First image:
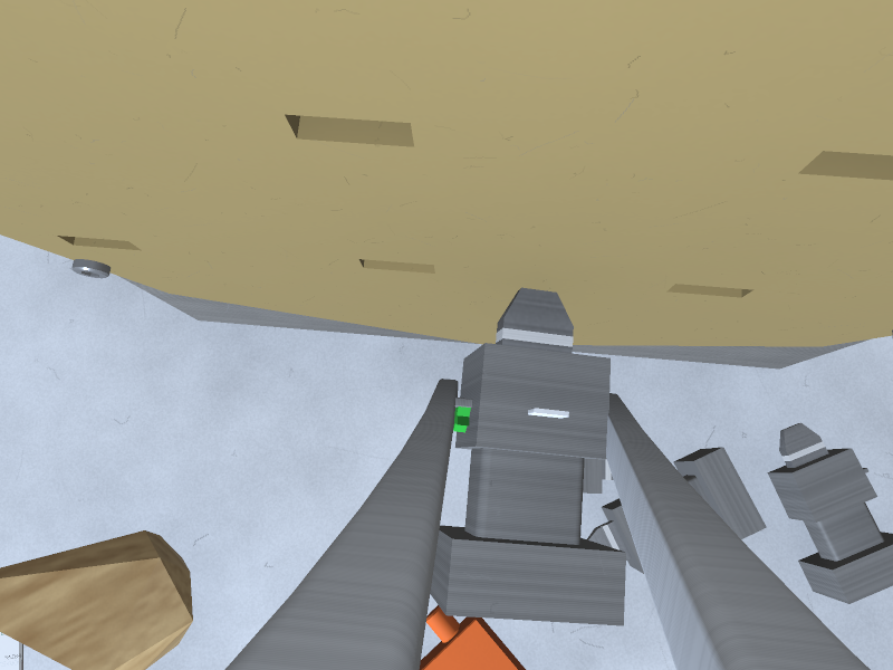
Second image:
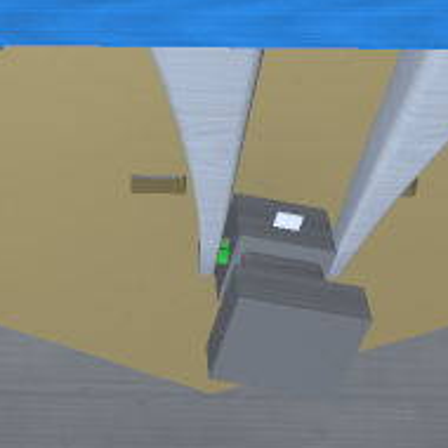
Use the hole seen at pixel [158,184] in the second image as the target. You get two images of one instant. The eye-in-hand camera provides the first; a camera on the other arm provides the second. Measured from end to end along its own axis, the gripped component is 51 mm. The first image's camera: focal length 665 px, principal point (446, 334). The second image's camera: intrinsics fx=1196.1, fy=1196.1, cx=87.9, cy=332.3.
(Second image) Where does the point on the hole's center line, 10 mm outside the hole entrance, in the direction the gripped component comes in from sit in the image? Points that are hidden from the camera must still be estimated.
(159, 209)
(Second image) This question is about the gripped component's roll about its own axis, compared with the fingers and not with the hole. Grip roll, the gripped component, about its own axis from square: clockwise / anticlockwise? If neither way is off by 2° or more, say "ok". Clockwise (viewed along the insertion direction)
clockwise
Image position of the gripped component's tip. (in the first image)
(537, 291)
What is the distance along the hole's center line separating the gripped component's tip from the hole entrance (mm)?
1 mm
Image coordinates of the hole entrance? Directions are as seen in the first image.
(397, 266)
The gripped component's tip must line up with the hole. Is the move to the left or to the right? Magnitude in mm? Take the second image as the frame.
left, 23 mm
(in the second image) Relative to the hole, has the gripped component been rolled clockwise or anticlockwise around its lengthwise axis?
clockwise
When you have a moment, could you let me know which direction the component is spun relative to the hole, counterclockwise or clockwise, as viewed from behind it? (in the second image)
Clockwise
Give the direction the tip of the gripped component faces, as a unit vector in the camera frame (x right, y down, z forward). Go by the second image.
[0.02, -0.64, 0.77]
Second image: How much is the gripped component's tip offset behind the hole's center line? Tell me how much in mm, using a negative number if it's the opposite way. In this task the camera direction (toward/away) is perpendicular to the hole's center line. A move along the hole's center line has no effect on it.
8
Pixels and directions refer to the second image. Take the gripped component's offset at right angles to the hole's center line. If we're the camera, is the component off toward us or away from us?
away from us
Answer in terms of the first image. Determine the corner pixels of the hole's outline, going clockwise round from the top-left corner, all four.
(358, 259), (433, 264), (435, 273), (363, 267)
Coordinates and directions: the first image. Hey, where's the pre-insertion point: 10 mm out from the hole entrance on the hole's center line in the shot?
(391, 324)
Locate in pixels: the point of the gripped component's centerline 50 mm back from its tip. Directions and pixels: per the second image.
(288, 347)
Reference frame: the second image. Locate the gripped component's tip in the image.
(263, 203)
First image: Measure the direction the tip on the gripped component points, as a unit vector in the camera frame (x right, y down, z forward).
[0.09, -0.98, 0.20]
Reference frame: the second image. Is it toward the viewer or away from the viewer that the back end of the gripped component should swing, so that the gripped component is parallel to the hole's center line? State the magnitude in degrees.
0°
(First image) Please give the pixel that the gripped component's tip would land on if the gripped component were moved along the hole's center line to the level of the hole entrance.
(537, 283)
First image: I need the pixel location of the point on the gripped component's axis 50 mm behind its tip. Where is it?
(516, 599)
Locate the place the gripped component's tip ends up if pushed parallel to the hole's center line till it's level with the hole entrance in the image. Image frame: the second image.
(263, 199)
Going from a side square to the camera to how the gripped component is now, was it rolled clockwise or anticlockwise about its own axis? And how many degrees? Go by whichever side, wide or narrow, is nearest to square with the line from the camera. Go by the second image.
clockwise, 25°
